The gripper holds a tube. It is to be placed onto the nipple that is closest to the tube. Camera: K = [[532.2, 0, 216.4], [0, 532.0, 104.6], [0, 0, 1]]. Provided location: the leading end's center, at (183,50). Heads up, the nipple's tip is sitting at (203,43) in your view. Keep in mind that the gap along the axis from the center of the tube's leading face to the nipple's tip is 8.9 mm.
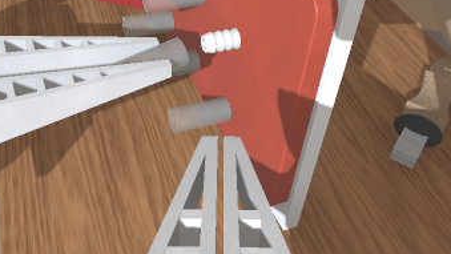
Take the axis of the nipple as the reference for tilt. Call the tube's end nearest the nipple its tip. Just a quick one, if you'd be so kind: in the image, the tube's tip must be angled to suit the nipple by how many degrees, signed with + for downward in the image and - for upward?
+12.2°
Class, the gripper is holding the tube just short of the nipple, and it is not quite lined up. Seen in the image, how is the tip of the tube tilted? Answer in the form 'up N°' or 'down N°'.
up 12.2°
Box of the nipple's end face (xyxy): [200, 35, 207, 52]
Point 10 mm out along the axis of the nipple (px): (180,47)
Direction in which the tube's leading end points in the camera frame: [0.88, -0.40, 0.27]
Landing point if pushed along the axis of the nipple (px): (203,46)
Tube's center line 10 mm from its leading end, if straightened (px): (159,54)
